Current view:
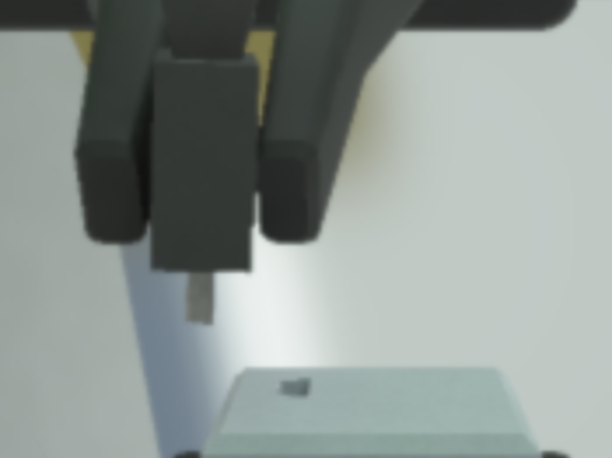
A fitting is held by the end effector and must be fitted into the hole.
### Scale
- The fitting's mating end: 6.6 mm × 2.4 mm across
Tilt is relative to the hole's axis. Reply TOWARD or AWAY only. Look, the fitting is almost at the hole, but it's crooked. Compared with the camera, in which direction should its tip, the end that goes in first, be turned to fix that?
TOWARD
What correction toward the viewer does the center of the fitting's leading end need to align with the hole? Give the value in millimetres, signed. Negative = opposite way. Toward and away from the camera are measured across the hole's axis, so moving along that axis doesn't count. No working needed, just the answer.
-2.1
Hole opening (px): [293, 387]
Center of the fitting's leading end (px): [199, 314]
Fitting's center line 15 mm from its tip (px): [204, 147]
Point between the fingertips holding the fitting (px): [198, 199]
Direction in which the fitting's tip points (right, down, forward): [-0.06, 0.98, 0.21]
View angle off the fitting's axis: 74°
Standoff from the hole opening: 7.4 mm
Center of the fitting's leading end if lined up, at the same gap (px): [293, 308]
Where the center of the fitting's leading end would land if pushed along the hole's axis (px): [200, 395]
